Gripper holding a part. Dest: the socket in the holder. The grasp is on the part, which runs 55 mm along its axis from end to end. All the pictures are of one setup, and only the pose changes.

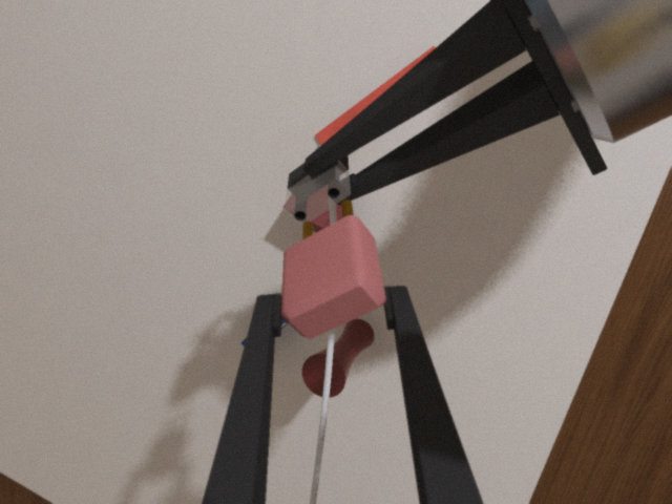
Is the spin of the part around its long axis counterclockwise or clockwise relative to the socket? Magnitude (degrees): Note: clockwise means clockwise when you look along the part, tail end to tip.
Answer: clockwise, 6 deg
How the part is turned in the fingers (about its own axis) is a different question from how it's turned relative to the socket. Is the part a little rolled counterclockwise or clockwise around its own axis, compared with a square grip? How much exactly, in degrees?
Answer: counterclockwise, 29 deg
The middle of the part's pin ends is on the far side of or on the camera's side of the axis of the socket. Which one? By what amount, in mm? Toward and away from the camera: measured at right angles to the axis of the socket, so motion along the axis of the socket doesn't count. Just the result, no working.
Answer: camera's side, 4.1 mm
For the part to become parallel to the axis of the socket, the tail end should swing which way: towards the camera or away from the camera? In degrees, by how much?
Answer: towards, 1 deg
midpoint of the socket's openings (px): (316, 204)
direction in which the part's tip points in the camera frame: [-0.05, -0.65, 0.76]
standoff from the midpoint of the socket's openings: 12.9 mm

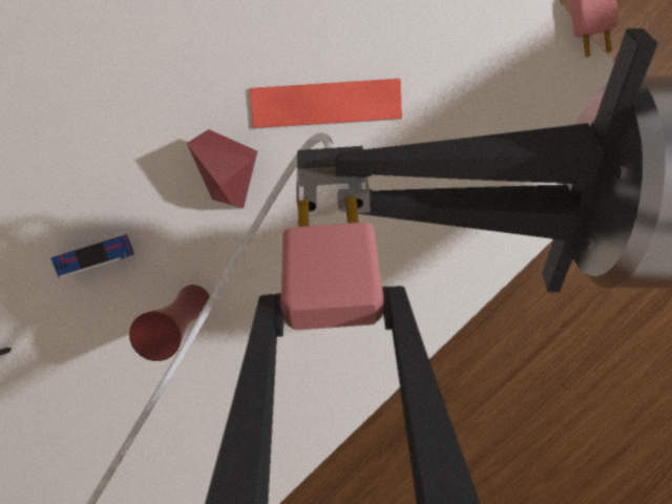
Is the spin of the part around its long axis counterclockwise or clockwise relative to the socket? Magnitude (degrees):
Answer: 0 deg
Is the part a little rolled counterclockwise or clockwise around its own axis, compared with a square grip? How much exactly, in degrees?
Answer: 0 deg
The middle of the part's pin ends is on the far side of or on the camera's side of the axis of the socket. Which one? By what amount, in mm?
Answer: camera's side, 2.5 mm
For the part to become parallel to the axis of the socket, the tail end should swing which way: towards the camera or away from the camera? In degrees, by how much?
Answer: towards, 6 deg
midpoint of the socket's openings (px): (333, 205)
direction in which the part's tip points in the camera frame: [-0.05, -0.76, 0.64]
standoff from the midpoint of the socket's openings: 0.4 mm

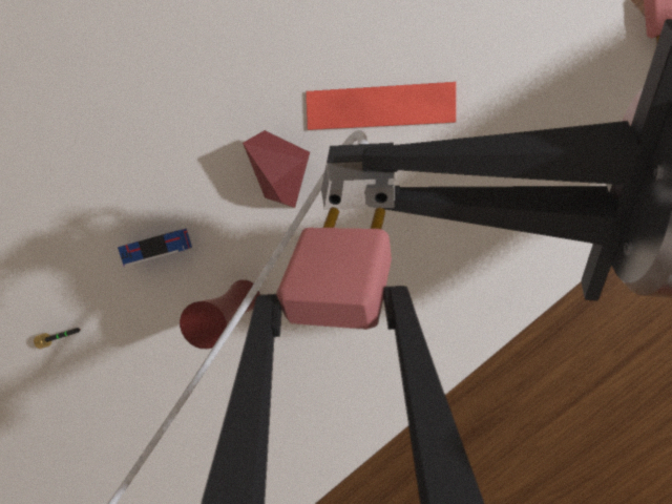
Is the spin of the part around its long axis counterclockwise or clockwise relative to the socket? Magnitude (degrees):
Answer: counterclockwise, 3 deg
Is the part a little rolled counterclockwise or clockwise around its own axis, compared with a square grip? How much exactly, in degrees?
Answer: counterclockwise, 6 deg
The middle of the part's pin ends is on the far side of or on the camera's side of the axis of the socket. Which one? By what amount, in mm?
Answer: far side, 2.1 mm
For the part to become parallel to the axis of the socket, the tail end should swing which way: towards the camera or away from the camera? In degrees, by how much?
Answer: towards, 2 deg
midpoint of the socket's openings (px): (357, 198)
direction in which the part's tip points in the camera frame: [0.22, -0.68, 0.70]
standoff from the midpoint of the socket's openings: 5.2 mm

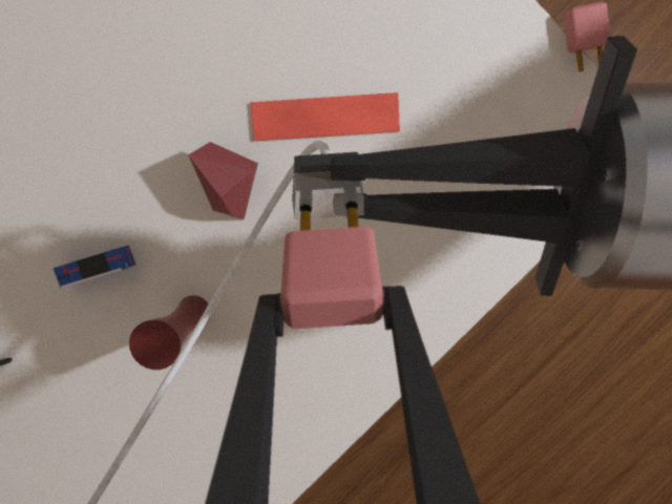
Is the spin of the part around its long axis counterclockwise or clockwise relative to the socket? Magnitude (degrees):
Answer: 0 deg
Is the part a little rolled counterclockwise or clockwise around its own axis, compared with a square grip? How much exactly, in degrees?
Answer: 0 deg
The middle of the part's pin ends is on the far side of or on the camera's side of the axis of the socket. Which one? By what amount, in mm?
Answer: 0.0 mm
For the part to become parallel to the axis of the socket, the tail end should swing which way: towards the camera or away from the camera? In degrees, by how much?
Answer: 0 deg
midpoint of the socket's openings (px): (328, 207)
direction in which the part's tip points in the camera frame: [-0.04, -0.66, 0.75]
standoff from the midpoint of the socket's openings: 3.5 mm

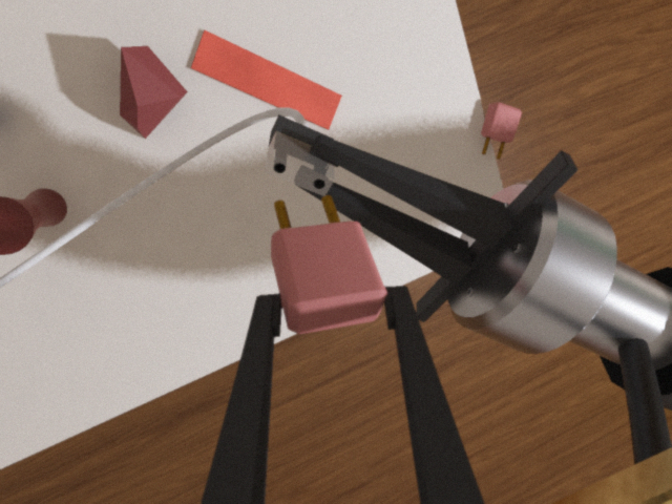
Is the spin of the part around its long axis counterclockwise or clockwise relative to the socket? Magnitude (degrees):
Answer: counterclockwise, 21 deg
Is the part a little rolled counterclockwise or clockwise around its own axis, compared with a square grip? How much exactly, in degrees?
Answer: clockwise, 10 deg
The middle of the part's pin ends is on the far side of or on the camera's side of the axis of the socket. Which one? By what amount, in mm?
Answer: camera's side, 6.2 mm
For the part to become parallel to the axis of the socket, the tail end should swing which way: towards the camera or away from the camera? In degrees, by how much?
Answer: towards, 7 deg
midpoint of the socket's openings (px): (299, 176)
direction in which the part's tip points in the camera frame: [-0.26, -0.76, 0.59]
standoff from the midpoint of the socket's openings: 25.0 mm

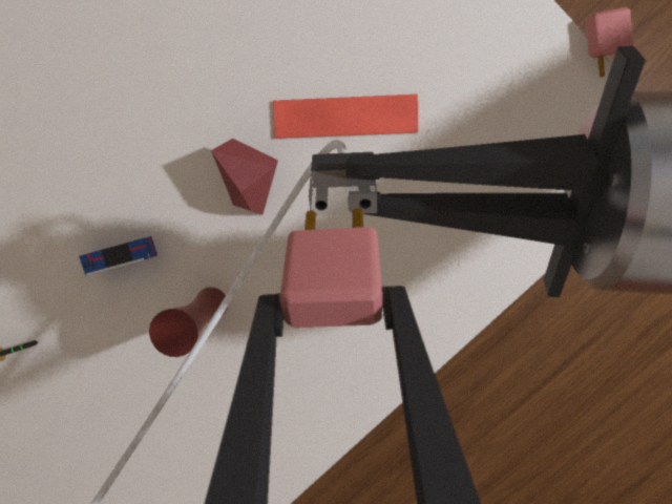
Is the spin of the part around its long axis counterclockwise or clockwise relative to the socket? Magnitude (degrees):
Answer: counterclockwise, 1 deg
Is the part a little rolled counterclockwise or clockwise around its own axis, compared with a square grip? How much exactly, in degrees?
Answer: counterclockwise, 1 deg
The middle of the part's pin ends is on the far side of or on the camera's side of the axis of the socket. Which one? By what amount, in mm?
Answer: camera's side, 4.6 mm
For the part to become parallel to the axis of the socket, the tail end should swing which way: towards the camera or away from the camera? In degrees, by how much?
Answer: 0 deg
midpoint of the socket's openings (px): (343, 204)
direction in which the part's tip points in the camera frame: [0.01, -0.67, 0.75]
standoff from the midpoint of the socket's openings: 11.7 mm

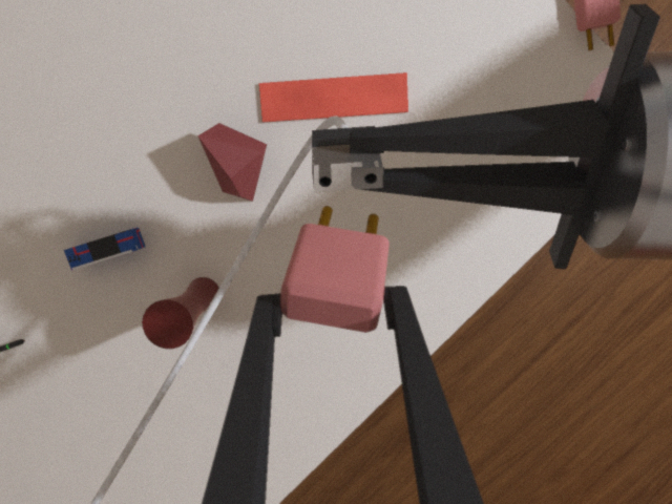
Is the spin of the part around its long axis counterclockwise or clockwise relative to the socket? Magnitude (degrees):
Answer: clockwise, 9 deg
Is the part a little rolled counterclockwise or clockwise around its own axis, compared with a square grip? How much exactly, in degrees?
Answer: clockwise, 9 deg
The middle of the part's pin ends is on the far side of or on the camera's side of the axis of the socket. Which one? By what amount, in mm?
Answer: far side, 7.0 mm
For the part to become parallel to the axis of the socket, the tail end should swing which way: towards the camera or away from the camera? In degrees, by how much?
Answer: away, 2 deg
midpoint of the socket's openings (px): (347, 180)
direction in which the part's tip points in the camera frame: [0.15, -0.66, 0.74]
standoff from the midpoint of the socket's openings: 13.3 mm

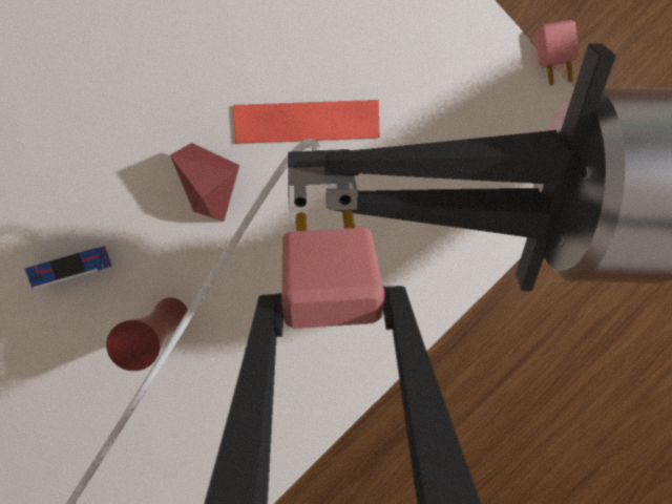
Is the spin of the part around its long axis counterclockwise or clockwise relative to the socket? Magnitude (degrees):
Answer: 0 deg
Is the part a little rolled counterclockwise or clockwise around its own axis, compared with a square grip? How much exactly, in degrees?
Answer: clockwise, 3 deg
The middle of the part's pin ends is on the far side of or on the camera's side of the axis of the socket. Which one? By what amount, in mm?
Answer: 0.0 mm
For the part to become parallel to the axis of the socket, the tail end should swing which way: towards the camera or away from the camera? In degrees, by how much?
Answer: 0 deg
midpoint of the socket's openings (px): (322, 201)
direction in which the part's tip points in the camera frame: [-0.08, -0.65, 0.76]
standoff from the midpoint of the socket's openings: 9.8 mm
